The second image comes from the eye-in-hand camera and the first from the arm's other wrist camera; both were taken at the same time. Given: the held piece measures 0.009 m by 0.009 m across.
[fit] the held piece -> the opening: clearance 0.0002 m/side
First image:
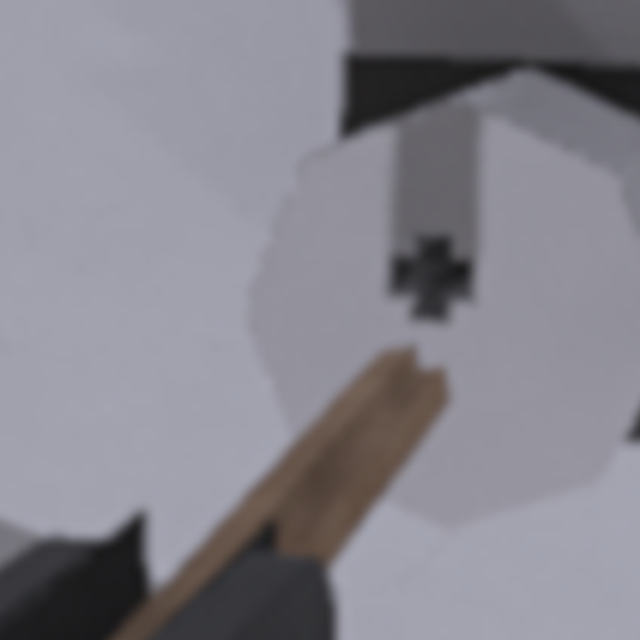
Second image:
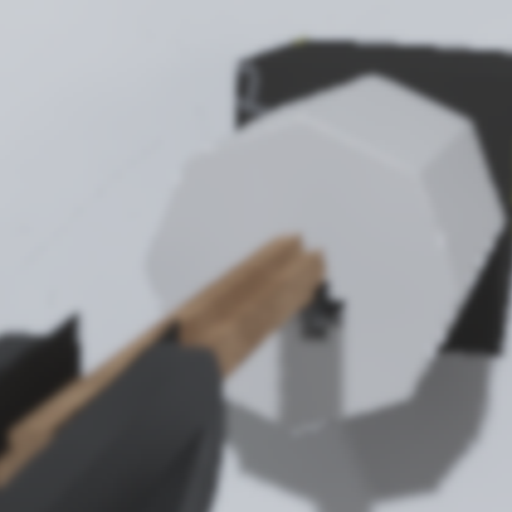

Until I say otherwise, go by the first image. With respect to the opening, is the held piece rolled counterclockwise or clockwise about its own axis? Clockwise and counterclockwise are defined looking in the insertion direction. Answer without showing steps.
Counterclockwise
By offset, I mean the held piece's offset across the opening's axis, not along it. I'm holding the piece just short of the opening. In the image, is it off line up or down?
down
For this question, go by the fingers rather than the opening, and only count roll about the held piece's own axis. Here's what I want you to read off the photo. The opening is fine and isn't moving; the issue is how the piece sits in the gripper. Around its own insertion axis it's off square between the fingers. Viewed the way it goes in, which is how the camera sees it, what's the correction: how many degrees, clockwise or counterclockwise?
12 degrees clockwise
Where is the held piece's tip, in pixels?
(406, 389)
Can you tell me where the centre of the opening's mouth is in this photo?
(431, 278)
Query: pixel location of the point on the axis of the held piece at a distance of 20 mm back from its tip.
(358, 447)
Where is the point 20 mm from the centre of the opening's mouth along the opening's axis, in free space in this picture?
(390, 313)
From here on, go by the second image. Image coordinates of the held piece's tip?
(294, 266)
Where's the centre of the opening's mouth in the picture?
(313, 310)
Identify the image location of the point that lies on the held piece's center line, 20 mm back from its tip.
(254, 299)
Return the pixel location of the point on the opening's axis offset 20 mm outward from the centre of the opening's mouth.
(275, 352)
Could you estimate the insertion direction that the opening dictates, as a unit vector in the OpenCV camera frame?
[0.09, -0.33, 0.94]
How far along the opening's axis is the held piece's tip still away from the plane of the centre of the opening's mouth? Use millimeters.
11.2 mm
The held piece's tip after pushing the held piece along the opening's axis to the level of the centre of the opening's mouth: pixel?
(314, 247)
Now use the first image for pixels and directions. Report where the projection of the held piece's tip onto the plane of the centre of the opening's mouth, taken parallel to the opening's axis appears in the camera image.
(428, 365)
